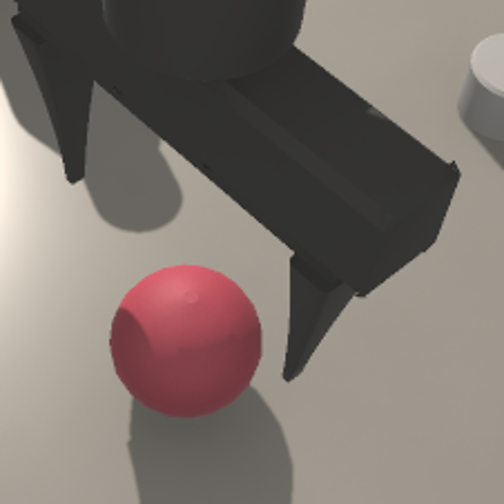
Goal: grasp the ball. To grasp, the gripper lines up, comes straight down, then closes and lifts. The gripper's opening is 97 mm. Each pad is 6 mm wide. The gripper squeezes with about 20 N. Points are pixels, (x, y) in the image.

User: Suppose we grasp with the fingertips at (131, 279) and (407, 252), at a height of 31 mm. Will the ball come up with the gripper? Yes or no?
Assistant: No
